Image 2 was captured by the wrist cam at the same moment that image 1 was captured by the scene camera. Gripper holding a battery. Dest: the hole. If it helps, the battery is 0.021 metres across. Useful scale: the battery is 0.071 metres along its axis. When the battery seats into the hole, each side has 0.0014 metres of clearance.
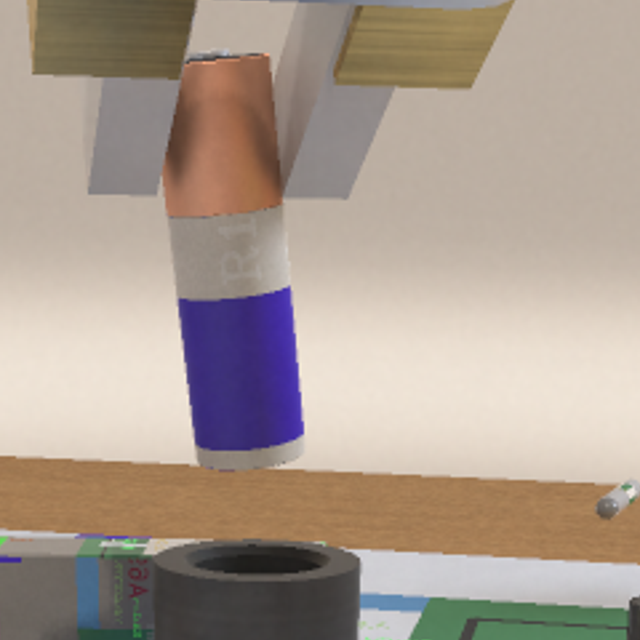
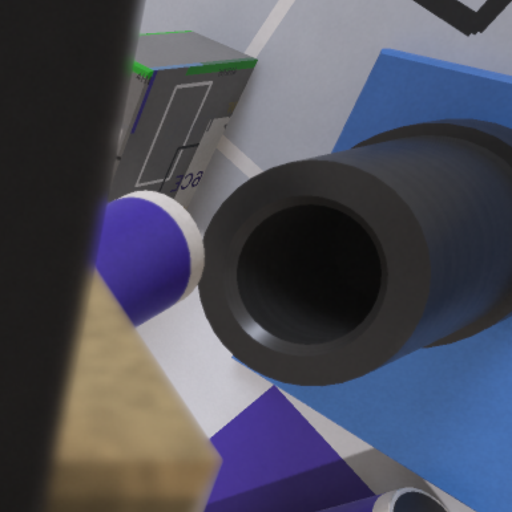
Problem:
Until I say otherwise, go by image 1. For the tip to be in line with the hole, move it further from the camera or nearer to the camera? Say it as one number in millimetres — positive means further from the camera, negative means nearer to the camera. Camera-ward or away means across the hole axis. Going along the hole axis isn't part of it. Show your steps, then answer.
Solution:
Image 1: tip at (251, 456), hole at (257, 559)
Image 2: tip at (150, 249), hole at (296, 278)
Let g be the gap along the axis, d the offset away from image 1's camera, and s the offset to the right in image 1
s ≈ -1.2 mm
In image 1 it looks 19.4 mm out along the axis: 0.98 g + 0.2 d = 19.4
In image 2 it looks -13.1 mm across the axis (down is positive): -0.78 d - 0.62 s = -13.1
Solving: g = 16.2 mm, d = 17.7 mm
Answer: -17.7
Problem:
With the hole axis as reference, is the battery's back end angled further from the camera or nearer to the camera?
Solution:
Nearer
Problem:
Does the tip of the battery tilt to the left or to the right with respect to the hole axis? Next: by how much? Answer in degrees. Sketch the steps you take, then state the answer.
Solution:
Tip at (251, 456)
50 mm back along its center line: (222, 180)
If it were straight, that would be at (253, 178)
The difference has a component of 31.2 px to the left
At about 5.58 px/mm, that's 31.2 / 5.58 = 5.6 mm
Its back end leans asin(5.6 / 50) = 6° that way, so its tip points to the right
Answer: Right, 6°
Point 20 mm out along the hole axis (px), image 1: (258, 449)
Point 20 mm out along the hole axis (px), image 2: (219, 304)
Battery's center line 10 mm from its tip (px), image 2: (112, 269)
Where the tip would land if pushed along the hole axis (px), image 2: (210, 233)
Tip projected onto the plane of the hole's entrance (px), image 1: (250, 540)
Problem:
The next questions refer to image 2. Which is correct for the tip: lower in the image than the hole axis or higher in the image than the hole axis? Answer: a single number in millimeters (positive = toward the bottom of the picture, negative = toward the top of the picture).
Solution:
-12.1
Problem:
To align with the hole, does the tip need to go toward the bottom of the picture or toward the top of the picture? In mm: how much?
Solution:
Down, 12.1 mm
